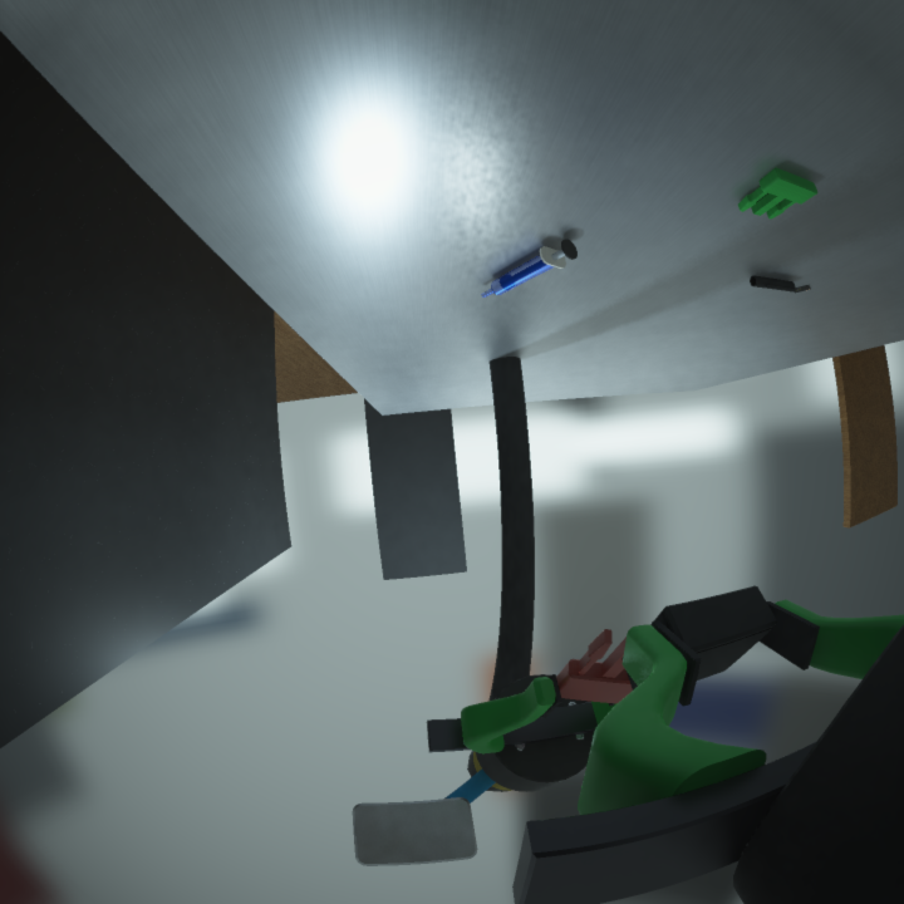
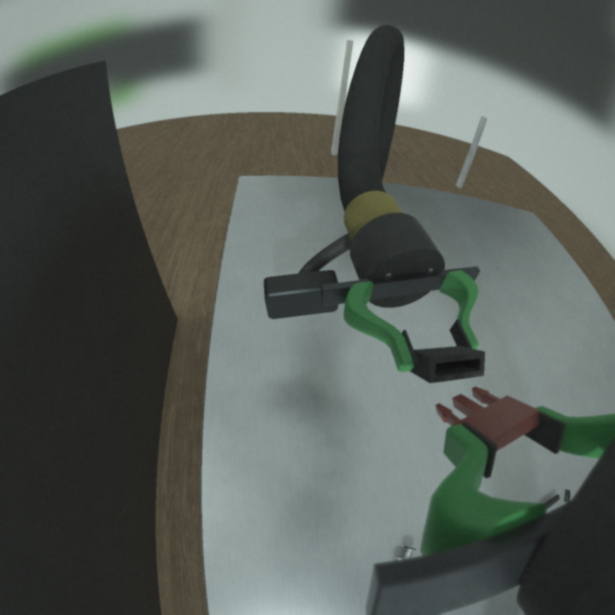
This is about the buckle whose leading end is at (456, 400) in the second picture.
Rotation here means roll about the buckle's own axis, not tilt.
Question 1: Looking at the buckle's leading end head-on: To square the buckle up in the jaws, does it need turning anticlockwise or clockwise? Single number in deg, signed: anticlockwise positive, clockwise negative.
+17
